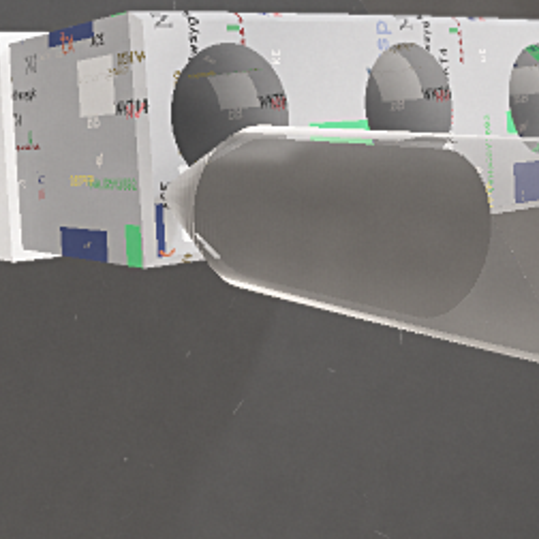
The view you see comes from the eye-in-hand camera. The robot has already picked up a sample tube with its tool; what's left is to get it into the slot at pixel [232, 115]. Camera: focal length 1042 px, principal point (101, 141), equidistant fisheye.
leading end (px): (180, 195)
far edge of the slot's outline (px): (288, 115)
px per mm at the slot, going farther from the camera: 4.0
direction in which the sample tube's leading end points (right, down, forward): [-0.48, -0.04, 0.87]
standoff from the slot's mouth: 1.9 mm
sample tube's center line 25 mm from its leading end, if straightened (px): (261, 197)
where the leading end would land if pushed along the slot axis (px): (175, 195)

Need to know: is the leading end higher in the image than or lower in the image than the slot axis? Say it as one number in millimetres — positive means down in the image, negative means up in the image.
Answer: 15.3

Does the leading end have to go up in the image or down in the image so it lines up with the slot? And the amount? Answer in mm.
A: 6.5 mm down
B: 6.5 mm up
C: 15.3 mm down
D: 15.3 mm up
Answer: D

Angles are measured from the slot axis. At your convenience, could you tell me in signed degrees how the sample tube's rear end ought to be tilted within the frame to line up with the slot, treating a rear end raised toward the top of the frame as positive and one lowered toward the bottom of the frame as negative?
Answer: +4°

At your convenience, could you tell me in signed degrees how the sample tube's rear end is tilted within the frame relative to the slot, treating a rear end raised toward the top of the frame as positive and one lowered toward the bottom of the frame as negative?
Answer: -4°

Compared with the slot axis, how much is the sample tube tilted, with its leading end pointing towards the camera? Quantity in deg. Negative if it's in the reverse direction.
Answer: 0

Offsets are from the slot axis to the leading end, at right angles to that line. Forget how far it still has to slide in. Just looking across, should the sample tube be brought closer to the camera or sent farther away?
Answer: farther away
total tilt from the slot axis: 4 degrees
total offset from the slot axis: 20.8 mm
